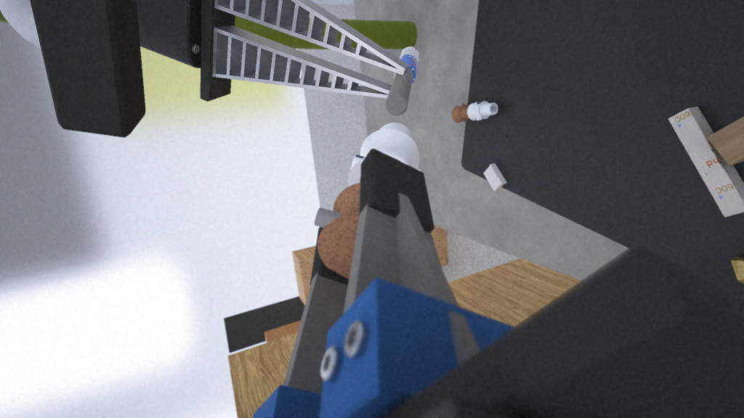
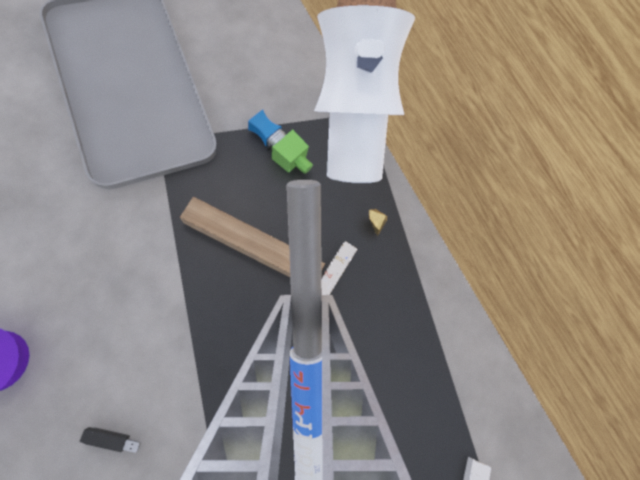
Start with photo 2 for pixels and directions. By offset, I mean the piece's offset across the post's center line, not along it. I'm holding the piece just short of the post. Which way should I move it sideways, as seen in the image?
Left.

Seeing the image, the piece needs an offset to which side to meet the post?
The left

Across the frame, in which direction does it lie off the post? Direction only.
right

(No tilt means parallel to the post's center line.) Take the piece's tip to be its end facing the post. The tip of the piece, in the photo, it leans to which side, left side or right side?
left

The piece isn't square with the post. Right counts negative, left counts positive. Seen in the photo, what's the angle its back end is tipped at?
-3.0°

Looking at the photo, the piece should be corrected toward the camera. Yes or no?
Yes
